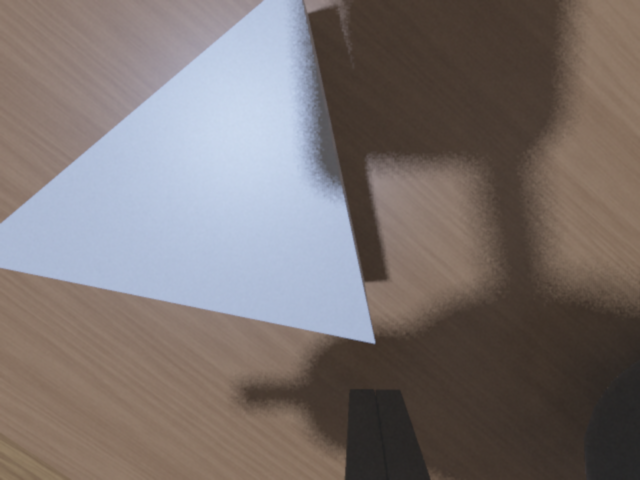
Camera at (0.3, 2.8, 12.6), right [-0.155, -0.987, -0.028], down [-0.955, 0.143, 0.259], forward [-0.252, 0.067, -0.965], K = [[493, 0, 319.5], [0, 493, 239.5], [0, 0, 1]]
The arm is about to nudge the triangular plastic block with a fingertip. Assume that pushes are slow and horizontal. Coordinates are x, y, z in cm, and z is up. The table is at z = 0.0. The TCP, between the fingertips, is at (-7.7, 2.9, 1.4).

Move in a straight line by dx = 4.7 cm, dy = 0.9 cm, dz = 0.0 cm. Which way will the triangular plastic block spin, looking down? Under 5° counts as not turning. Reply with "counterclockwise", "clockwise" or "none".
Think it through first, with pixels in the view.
The push goes from (374, 418) to (312, 252).
In the view, it goes mostly up.
The center of mass is at (226, 189). Projected to the push's height, it's at (230, 186).
The push's line passes right of the center of mass.
Pushing up, right of the center of mass, turns it counterclockwise.
Answer: counterclockwise

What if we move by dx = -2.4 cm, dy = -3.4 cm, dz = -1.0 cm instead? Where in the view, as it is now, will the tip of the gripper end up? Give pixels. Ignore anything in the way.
(500, 455)

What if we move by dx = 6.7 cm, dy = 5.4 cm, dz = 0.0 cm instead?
(107, 199)
